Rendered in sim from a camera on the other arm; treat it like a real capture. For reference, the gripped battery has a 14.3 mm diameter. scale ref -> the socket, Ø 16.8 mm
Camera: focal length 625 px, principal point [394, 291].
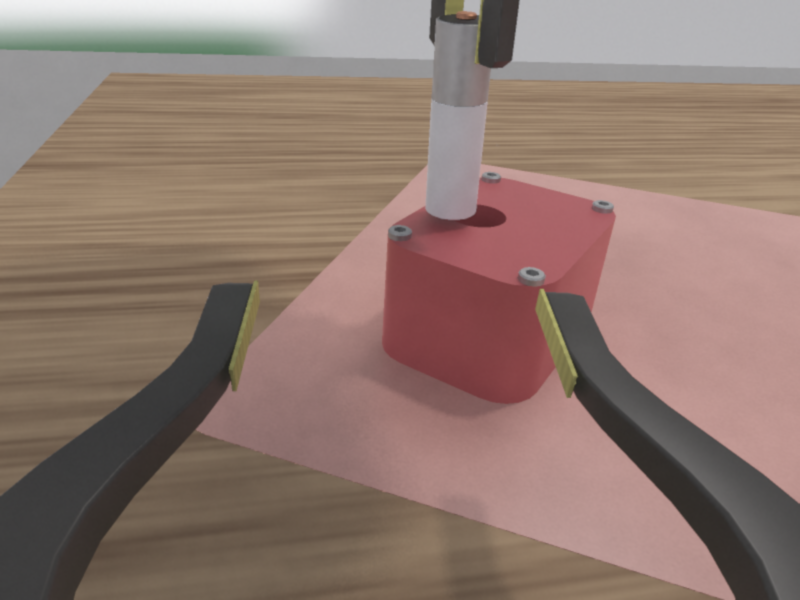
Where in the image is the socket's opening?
[477, 215]
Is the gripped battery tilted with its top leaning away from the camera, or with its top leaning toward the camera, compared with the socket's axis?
Toward
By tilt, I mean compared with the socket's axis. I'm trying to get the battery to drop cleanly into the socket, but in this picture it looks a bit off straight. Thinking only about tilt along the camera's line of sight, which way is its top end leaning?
Toward the camera
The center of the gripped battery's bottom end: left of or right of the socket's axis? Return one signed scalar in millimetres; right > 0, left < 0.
-8
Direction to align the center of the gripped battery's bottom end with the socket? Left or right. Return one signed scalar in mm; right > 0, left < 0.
8
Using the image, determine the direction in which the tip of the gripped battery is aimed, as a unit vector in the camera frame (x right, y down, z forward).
[-0.03, 0.84, 0.54]
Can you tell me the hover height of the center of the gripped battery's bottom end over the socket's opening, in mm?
3 mm
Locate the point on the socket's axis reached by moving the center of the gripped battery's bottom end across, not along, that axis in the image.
[478, 205]
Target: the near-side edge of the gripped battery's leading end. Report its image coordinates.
[448, 220]
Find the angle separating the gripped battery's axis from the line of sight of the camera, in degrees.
65°
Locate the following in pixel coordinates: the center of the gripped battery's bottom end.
[450, 209]
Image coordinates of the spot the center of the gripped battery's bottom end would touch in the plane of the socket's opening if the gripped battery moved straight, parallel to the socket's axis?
[449, 219]
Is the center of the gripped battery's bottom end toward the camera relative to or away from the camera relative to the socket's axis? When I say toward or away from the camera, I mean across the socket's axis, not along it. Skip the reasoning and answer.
Toward
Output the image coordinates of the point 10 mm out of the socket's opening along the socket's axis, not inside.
[481, 182]
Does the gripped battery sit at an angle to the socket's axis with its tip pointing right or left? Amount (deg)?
Right, 1°
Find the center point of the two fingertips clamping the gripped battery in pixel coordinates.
[467, 56]
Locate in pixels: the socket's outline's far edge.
[478, 204]
